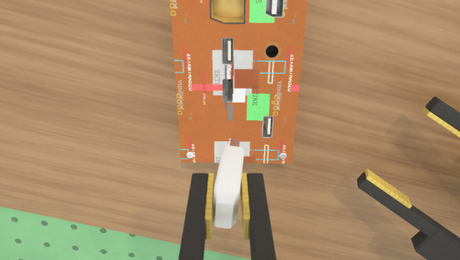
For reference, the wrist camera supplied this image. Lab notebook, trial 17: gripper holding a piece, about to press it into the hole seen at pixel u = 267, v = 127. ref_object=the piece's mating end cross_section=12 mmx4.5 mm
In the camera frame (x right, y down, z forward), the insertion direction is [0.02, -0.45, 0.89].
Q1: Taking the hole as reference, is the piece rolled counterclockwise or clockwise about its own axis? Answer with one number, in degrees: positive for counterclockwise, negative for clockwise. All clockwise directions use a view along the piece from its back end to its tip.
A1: -4
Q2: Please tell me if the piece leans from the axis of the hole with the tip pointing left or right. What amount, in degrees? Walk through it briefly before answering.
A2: Tip at (234, 149)
30 mm back along its center line: (228, 187)
If it were straight, that would be at (234, 185)
The difference has a component of 5.9 px left
At about 2.42 px/mm, that's 5.9 / 2.42 = 2.4 mm
Its back end leans asin(2.4 / 30) = 5° that way, so its tip points right
=> right, 5°
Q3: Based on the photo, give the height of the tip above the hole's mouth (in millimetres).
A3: 23.5 mm
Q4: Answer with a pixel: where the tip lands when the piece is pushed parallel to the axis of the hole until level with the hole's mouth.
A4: (234, 127)
